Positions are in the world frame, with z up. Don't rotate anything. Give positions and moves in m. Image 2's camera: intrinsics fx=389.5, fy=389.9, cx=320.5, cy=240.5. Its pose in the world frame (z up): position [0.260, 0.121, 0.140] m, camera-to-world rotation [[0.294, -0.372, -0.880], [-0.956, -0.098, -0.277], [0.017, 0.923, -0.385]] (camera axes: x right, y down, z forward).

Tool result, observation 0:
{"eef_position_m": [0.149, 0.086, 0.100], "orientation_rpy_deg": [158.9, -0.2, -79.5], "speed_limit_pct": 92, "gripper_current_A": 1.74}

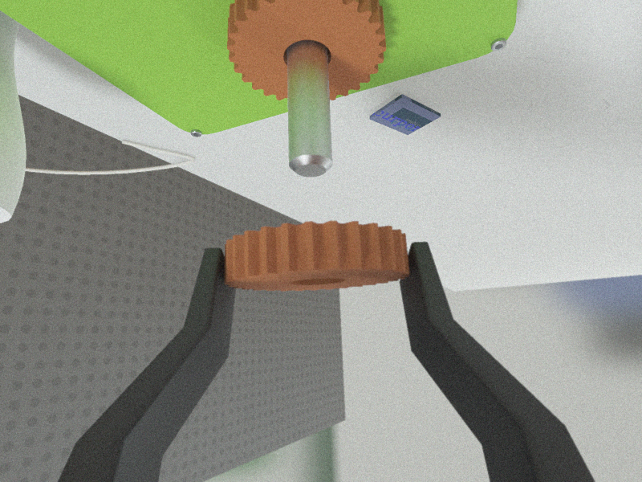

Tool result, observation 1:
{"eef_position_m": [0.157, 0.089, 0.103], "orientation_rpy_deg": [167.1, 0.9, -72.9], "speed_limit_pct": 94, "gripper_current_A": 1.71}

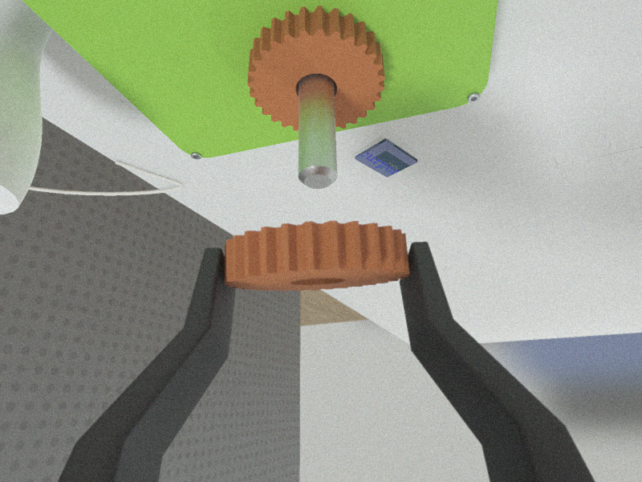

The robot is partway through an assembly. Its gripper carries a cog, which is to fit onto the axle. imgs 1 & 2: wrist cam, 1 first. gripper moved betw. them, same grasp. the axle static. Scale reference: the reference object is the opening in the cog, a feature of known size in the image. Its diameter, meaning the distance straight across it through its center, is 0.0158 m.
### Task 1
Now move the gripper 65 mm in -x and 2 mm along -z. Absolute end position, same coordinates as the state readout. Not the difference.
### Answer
[0.092, 0.089, 0.101]
